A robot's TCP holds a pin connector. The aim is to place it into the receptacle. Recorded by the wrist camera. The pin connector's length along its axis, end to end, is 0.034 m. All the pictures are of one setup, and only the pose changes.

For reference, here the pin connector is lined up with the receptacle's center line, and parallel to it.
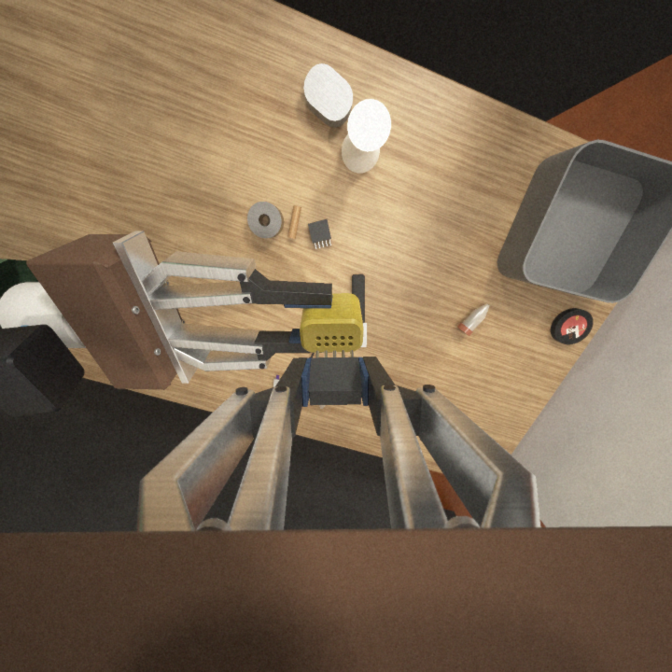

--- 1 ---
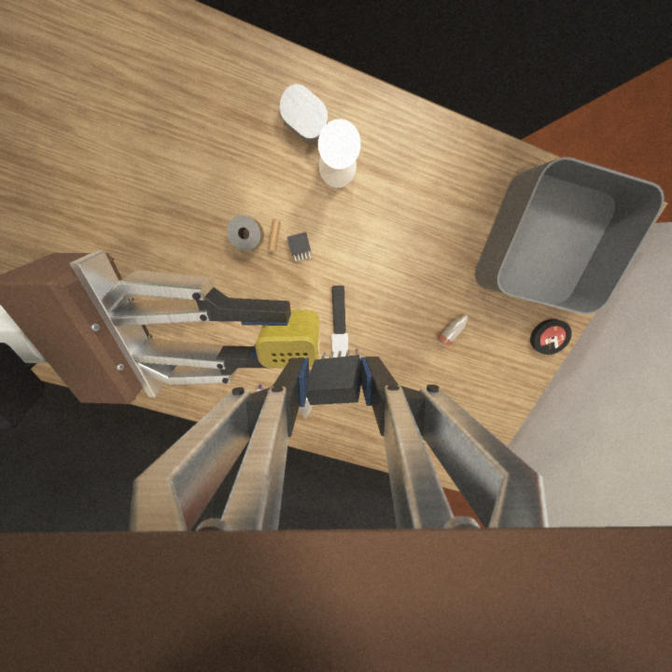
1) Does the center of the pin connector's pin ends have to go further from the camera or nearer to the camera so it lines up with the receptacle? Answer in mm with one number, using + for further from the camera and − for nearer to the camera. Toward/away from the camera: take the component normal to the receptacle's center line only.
13.4

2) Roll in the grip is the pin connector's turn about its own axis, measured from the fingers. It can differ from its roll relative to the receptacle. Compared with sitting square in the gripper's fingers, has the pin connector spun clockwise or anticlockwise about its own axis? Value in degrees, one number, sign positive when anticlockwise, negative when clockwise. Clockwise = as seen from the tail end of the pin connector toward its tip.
16
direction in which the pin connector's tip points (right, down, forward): [0.19, -0.59, 0.79]

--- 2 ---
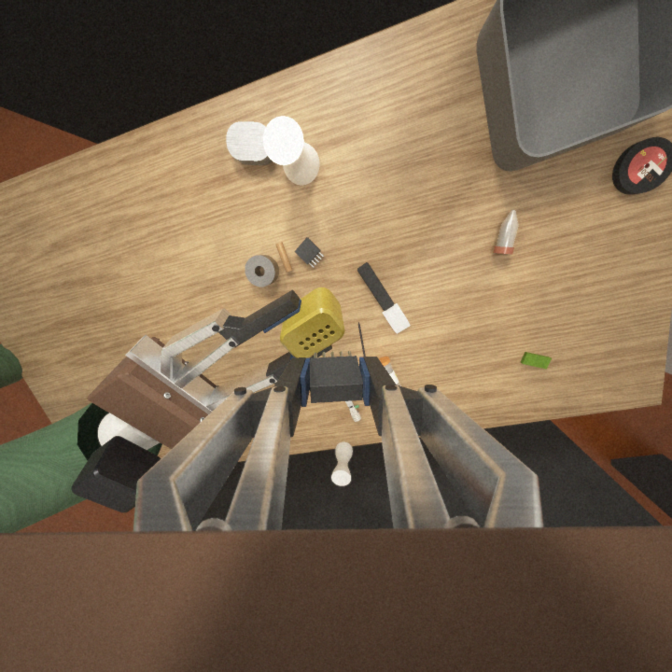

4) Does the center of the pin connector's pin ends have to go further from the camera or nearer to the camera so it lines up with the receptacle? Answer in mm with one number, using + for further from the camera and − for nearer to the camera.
-4.9

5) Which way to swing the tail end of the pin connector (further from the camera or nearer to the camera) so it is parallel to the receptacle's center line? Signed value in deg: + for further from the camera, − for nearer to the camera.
3

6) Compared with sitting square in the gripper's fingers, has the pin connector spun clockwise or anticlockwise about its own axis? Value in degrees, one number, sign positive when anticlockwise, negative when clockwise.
0
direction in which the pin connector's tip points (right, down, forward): [-0.06, -0.51, 0.86]

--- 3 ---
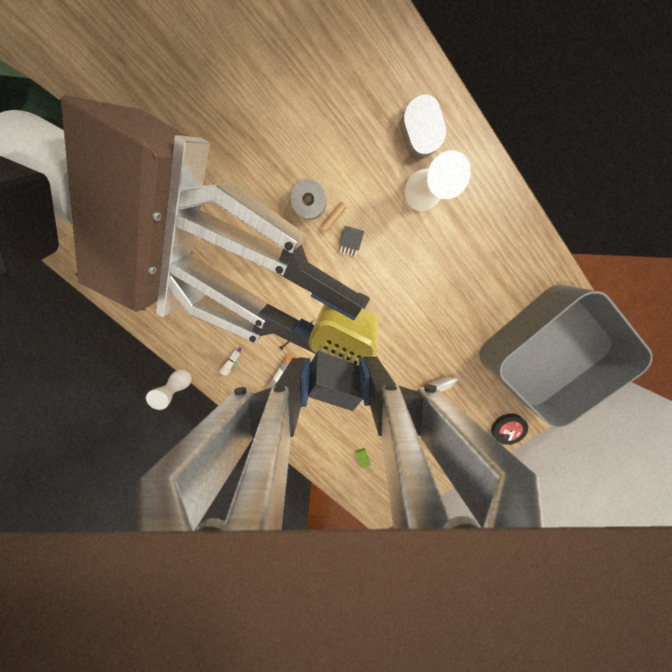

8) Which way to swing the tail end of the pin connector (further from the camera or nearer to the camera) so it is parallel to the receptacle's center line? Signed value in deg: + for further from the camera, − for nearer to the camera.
-2

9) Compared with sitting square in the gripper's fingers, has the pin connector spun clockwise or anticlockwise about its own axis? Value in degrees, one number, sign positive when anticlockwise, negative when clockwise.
-27
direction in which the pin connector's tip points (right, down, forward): [0.00, -0.62, 0.79]

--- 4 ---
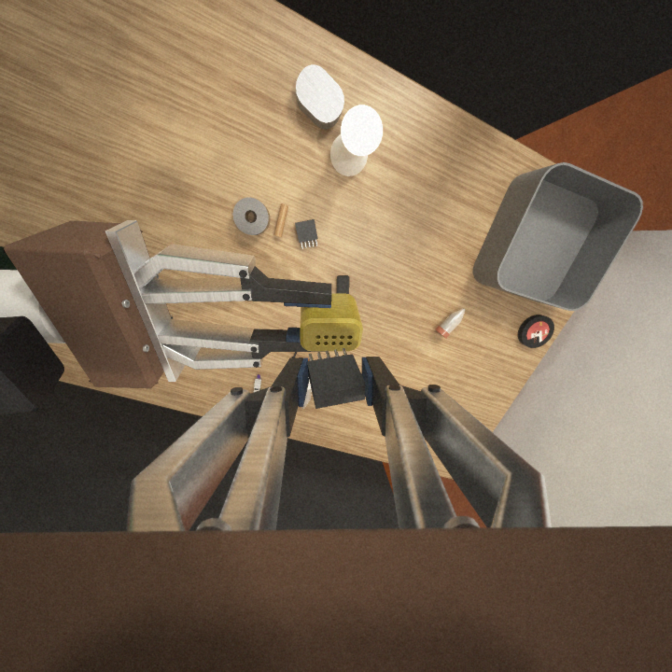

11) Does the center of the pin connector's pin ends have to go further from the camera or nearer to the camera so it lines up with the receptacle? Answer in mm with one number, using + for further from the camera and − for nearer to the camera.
1.7

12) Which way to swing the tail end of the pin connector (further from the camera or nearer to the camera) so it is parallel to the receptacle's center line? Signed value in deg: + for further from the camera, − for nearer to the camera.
-1

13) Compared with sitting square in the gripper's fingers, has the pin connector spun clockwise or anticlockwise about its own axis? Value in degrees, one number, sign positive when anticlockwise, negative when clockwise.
0
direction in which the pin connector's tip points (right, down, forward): [-0.22, -0.60, 0.77]

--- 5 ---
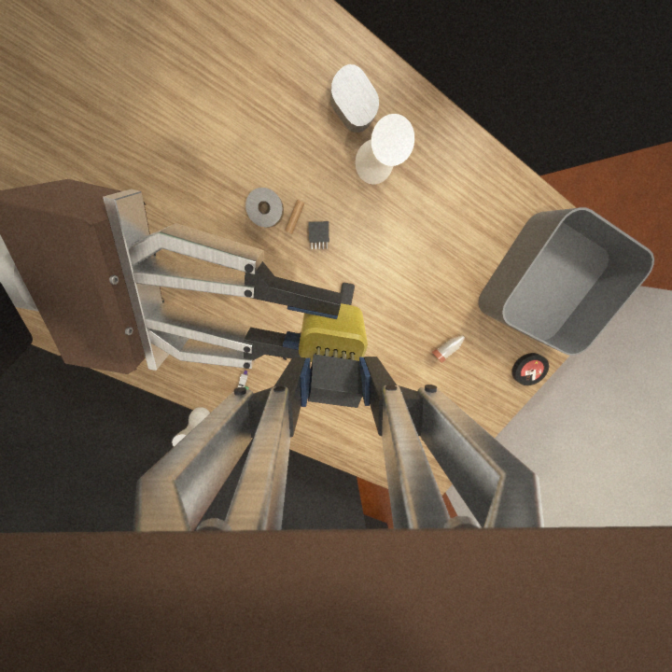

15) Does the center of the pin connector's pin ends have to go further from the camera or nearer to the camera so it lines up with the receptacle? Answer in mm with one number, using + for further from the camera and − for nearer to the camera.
0.0

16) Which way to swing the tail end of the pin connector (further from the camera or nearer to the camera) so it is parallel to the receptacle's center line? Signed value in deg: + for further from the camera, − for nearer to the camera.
0

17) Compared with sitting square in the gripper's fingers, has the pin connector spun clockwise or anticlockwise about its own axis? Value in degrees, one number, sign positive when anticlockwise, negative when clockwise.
-12
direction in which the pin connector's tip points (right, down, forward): [0.00, -0.62, 0.79]

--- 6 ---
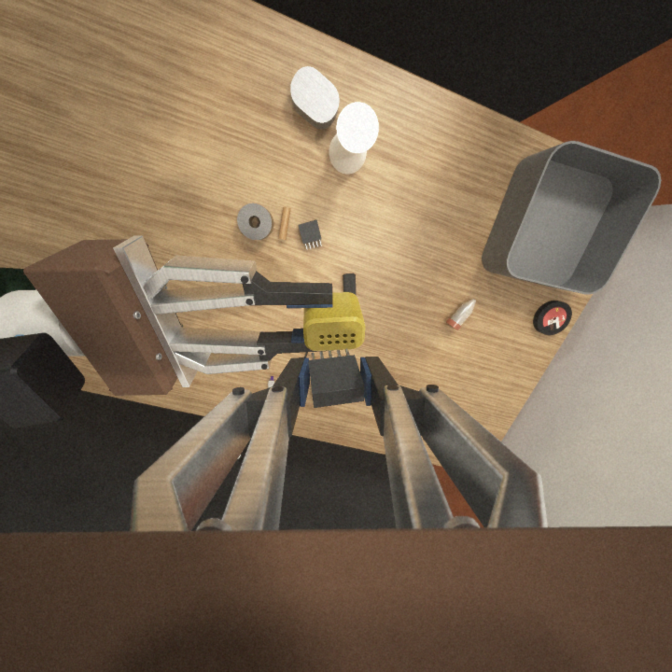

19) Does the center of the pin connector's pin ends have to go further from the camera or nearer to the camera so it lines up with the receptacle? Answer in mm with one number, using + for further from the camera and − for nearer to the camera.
2.6

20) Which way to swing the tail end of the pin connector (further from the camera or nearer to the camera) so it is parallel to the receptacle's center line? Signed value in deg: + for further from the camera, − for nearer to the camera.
0

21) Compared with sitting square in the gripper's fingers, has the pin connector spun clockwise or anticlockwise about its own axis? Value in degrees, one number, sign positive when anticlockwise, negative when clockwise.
1
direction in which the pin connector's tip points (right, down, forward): [-0.14, -0.61, 0.78]

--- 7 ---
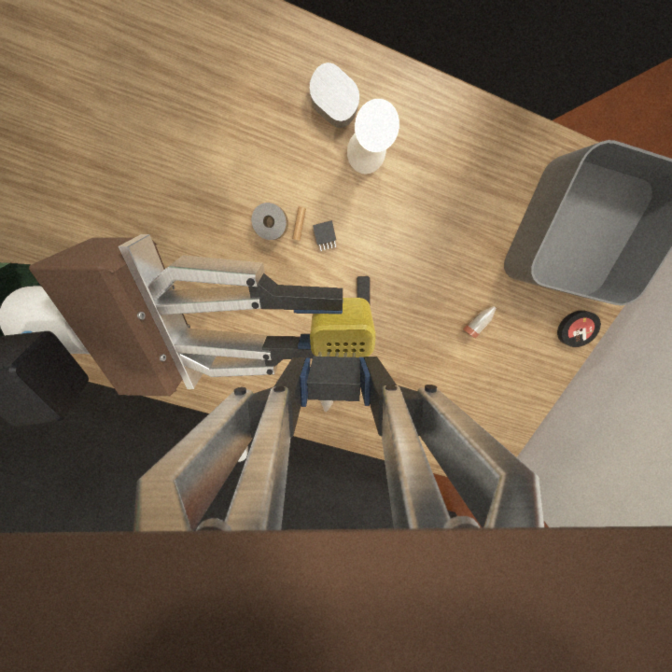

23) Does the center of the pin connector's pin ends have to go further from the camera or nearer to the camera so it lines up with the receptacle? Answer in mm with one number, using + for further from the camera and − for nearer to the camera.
-1.5

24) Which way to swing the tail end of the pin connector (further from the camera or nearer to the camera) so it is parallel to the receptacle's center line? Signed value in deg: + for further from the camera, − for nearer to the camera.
10

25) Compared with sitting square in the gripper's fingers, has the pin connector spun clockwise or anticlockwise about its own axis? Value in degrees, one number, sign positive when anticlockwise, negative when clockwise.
0
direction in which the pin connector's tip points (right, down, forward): [0.07, -0.48, 0.88]
